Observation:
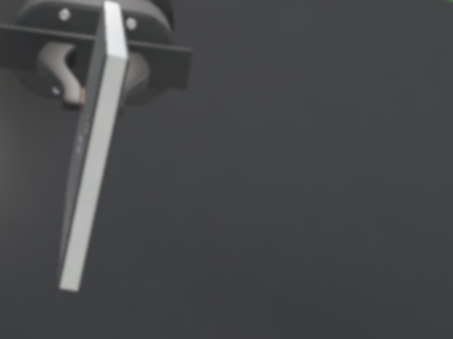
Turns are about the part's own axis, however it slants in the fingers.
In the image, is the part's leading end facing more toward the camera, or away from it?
toward
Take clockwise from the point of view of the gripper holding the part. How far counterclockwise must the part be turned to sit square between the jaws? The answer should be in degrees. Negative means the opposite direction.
-5
